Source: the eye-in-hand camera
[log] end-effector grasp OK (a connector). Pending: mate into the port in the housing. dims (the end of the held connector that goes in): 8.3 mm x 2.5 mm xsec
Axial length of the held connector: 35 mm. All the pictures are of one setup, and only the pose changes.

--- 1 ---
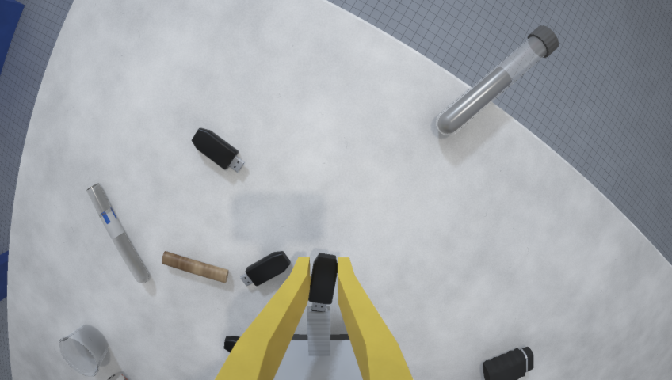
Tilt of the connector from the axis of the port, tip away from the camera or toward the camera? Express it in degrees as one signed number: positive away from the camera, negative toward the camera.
1

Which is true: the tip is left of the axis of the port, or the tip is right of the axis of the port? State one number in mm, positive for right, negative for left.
0.0

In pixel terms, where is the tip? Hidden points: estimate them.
[318, 309]

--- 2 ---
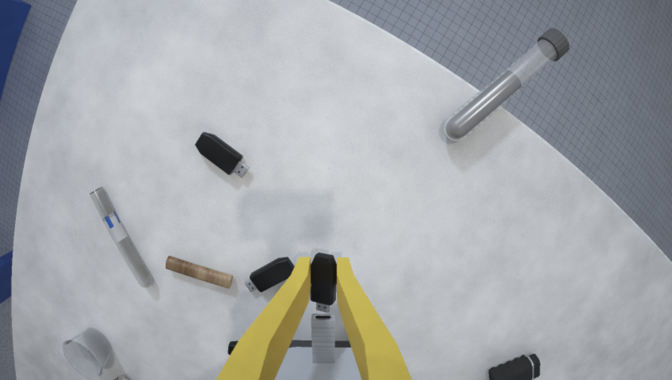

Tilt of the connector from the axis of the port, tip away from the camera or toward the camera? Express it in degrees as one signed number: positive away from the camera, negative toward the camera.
0

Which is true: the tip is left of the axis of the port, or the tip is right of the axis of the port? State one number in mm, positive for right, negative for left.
-0.1

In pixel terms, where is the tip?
[322, 310]

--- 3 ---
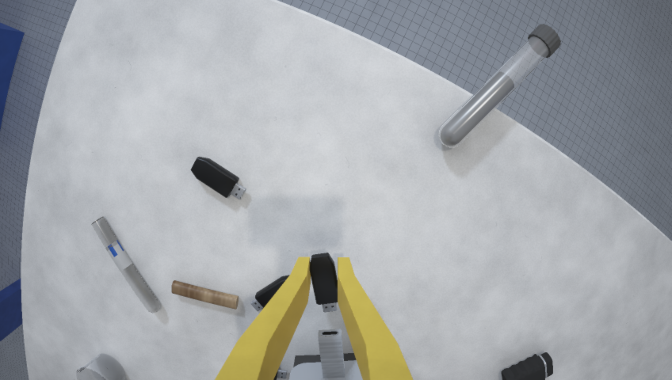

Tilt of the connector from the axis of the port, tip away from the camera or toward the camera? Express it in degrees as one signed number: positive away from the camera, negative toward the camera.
-1

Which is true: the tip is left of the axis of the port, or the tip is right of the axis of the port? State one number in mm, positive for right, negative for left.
1.6

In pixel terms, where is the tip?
[330, 310]

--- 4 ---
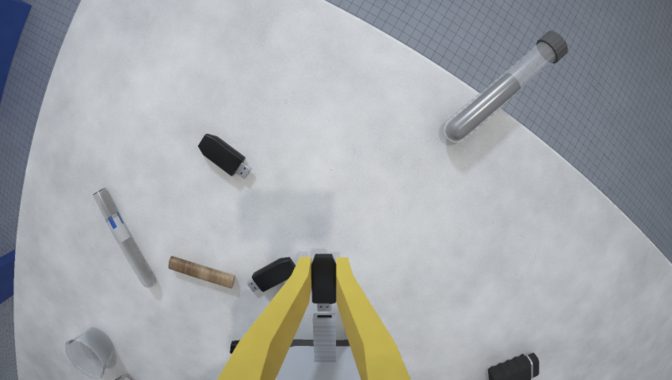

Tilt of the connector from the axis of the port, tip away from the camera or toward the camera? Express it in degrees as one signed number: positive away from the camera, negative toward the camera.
0

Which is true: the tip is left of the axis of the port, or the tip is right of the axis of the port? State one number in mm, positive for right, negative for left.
0.0

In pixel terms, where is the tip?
[324, 310]

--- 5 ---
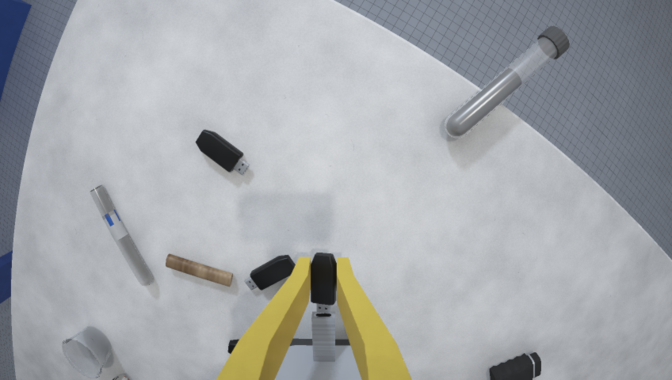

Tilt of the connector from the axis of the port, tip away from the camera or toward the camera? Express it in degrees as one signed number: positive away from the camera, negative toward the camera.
-6

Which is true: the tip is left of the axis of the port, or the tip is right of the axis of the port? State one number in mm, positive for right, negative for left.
0.0

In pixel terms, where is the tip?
[323, 312]

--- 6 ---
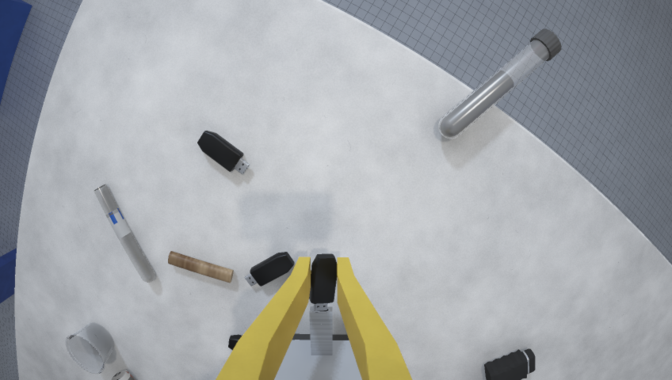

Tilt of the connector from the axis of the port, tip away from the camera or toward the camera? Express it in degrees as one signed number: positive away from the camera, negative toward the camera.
2

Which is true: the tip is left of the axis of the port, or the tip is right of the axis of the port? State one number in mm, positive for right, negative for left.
-0.4

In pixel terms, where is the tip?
[320, 309]
